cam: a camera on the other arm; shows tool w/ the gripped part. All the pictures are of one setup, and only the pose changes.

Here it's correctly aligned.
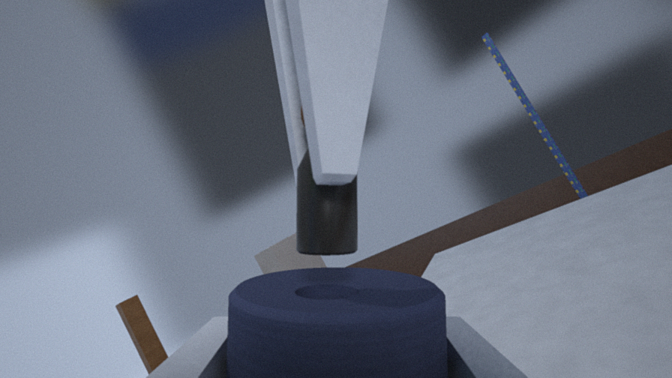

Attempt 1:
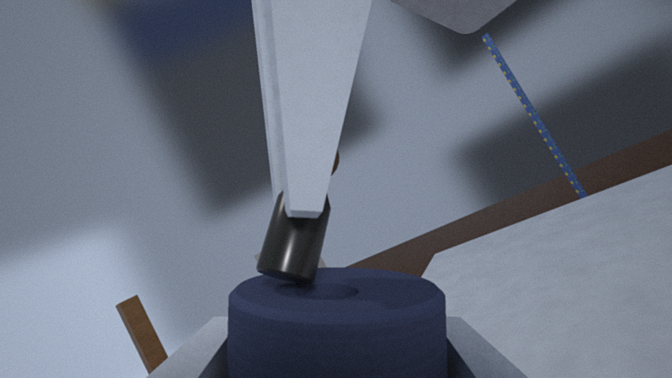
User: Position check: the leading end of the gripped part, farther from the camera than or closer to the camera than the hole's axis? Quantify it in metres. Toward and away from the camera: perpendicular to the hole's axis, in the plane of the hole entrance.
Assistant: Farther, 0.0027 m

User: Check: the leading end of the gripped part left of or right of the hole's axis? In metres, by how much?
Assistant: Left, 0.0084 m
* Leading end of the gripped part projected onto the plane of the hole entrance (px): [284, 289]
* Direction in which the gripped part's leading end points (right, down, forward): [-0.20, 0.90, -0.39]

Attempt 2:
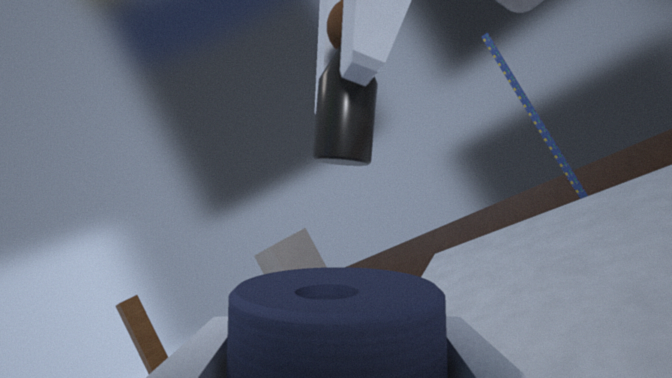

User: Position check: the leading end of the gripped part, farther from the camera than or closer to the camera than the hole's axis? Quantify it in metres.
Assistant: Farther, 0.0007 m

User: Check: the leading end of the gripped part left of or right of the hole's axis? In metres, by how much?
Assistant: Right, 0.0029 m
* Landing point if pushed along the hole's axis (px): [341, 290]
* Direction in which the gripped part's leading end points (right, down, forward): [-0.09, 1.00, -0.02]

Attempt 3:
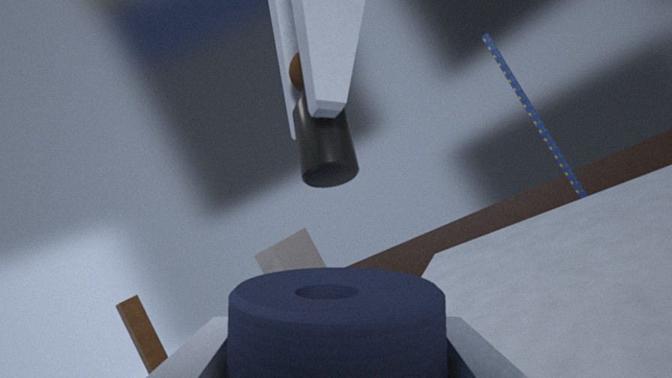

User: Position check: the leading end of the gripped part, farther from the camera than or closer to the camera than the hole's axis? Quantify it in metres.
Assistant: Farther, 0.0021 m

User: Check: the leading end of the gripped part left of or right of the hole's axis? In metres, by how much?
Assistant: Right, 0.0008 m
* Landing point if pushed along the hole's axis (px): [331, 288]
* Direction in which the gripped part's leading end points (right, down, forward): [0.17, 0.91, -0.37]

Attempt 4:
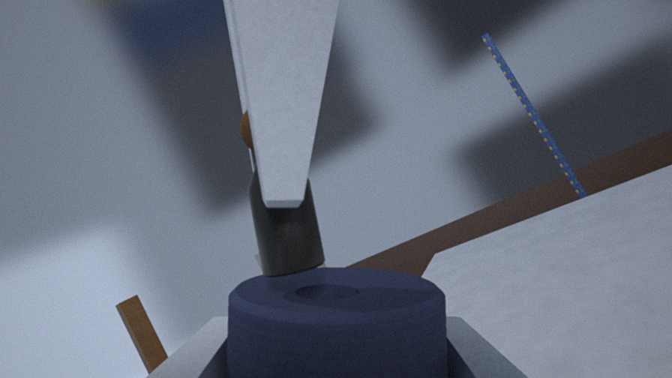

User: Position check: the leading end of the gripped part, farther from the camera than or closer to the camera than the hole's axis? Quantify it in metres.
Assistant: Closer, 0.0009 m

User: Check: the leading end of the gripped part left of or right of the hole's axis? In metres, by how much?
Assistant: Left, 0.0063 m
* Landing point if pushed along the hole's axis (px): [294, 292]
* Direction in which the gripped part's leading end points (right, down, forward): [0.20, 0.98, -0.07]
